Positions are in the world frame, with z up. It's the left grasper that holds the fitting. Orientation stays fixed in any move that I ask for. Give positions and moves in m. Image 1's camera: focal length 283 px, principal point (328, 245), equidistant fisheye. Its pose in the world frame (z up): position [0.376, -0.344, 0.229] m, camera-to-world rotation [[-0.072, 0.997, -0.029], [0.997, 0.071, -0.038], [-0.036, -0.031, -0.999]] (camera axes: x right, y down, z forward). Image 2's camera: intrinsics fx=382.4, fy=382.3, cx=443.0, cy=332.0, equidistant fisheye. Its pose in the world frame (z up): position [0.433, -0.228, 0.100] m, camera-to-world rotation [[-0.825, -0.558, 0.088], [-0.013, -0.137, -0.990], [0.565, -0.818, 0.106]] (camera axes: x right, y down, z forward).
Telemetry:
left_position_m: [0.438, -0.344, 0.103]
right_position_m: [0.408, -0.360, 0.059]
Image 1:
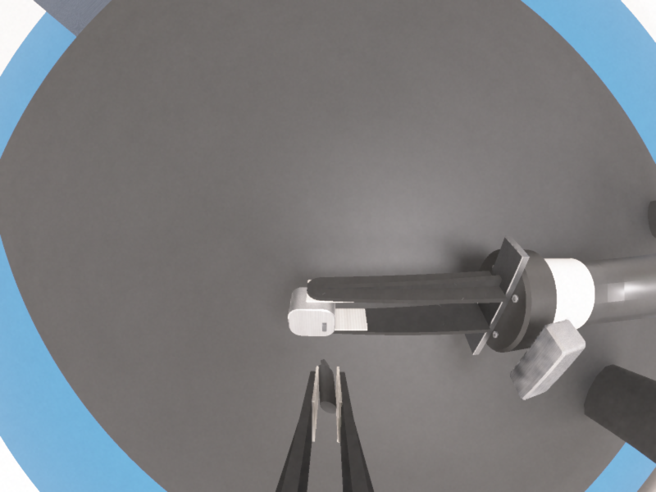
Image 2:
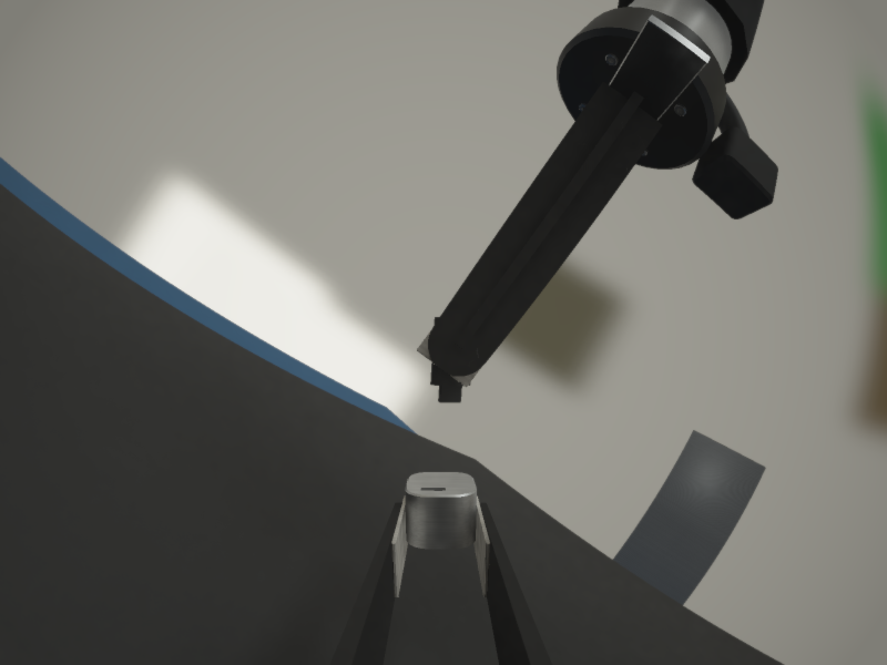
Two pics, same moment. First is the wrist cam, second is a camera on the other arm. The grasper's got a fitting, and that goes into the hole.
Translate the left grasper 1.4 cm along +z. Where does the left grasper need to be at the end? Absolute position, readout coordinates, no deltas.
[0.438, -0.344, 0.117]
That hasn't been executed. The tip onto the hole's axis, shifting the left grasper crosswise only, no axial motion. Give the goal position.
[0.442, -0.345, 0.100]
